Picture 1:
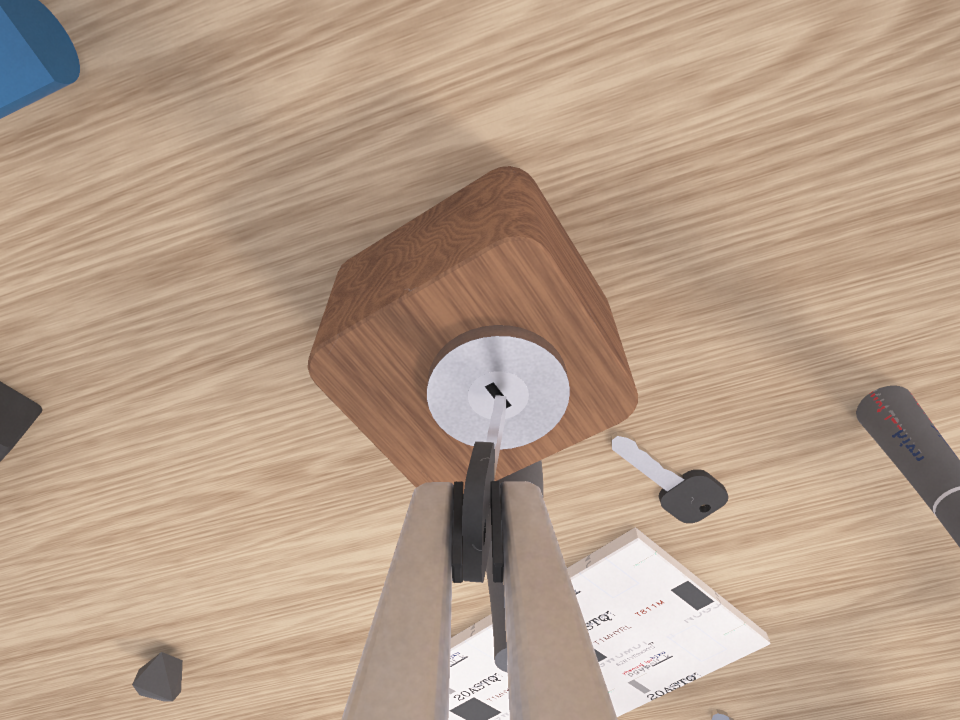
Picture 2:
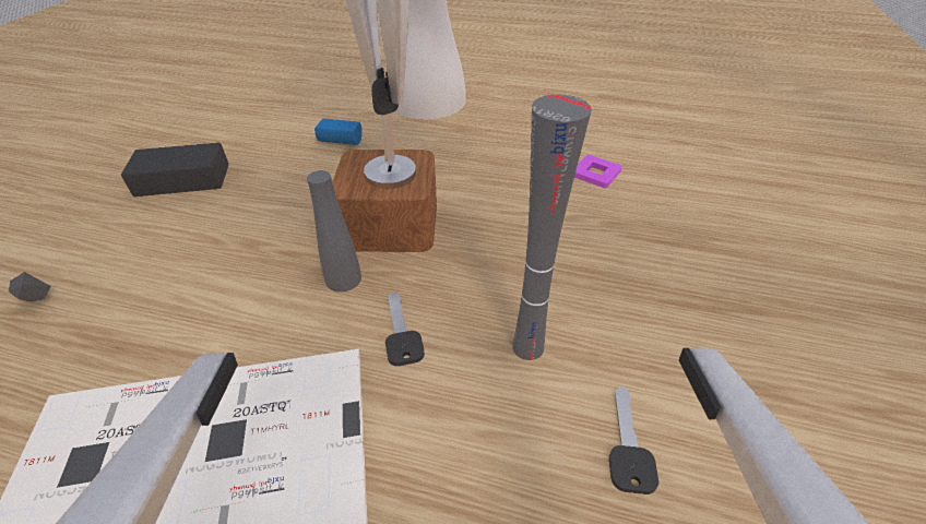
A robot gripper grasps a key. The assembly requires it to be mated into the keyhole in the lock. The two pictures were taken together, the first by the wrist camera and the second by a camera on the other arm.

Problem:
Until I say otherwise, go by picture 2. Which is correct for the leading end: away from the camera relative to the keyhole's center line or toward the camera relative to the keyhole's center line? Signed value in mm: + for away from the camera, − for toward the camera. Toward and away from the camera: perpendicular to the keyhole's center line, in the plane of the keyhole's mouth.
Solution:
0.0
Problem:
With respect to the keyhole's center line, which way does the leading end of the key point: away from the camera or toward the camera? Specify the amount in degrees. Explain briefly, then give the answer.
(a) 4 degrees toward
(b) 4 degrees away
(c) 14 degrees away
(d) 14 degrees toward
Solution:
If it were straight, the key would be seen about 58° from end-on
It's seen about 72° from end-on
Its rear end leans 72 - 58 = 14° away from the camera, so its leading end points toward the camera
So: d
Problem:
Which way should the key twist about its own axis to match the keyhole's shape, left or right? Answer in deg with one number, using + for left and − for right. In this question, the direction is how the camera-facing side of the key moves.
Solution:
-32
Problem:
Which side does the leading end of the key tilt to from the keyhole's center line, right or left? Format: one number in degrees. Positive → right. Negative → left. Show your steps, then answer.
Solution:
Leading end at (390, 164)
50 mm back along its center line: (384, 79)
If it were straight, that would be at (381, 85)
The difference has a component of 4.2 px right
At about 1.82 px/mm, that's 4.2 / 1.82 = 2.3 mm
Its rear end leans asin(2.3 / 50) = 3° that way, so its leading end points left
So: -3
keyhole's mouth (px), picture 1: (498, 396)
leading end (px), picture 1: (501, 401)
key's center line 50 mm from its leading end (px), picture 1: (472, 545)
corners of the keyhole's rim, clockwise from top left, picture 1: (484, 386), (493, 381), (512, 405), (503, 410)
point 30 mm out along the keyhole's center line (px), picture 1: (503, 494)
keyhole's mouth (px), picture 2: (389, 168)
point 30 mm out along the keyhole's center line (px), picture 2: (384, 123)
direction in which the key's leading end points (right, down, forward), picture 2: [0.00, 0.87, 0.50]
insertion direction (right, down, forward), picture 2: [0.01, 0.73, 0.69]
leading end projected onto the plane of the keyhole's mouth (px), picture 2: (391, 168)
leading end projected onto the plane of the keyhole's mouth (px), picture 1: (501, 394)
